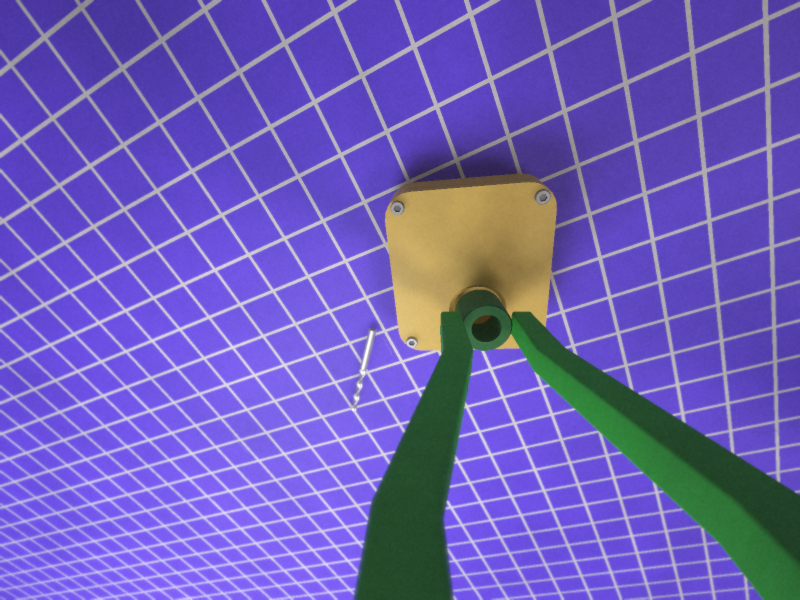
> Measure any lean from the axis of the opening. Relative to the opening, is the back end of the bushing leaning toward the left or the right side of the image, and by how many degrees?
Toward the right side, 7.1 degrees
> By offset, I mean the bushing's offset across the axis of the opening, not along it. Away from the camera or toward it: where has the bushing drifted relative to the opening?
Toward it
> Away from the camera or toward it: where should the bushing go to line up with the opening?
Away from it
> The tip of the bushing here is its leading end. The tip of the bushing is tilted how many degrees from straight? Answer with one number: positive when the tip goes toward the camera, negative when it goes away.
-6.2°
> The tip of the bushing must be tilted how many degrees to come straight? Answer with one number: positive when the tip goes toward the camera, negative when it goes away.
+6.2°
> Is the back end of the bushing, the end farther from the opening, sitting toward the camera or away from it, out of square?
Toward the camera
